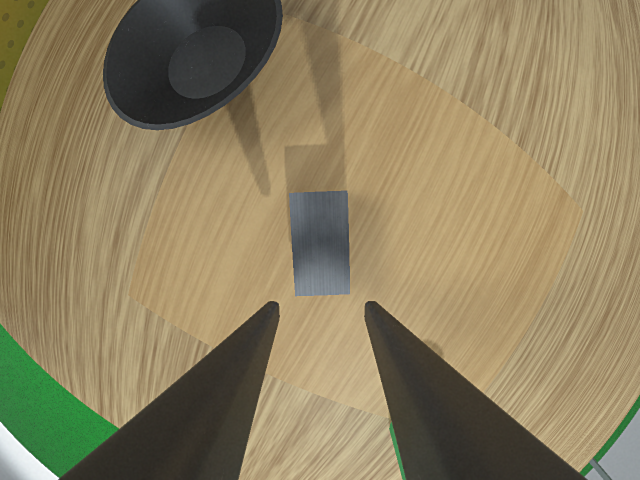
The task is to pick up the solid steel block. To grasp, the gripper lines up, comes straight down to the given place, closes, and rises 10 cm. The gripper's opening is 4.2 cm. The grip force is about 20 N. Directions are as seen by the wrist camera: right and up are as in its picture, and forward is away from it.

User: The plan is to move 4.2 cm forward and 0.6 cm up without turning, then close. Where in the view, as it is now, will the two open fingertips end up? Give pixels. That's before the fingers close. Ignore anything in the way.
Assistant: (288, 285) and (354, 285)

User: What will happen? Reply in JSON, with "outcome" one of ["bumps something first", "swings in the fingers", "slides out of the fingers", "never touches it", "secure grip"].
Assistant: {"outcome": "secure grip"}

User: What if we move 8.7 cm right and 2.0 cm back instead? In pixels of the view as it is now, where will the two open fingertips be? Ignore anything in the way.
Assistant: (465, 315) and (530, 307)

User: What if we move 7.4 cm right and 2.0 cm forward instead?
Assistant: (413, 300) and (474, 296)

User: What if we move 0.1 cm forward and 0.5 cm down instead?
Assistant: (279, 319) and (364, 319)

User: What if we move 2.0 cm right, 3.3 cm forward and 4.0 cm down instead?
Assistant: (319, 358) and (384, 356)
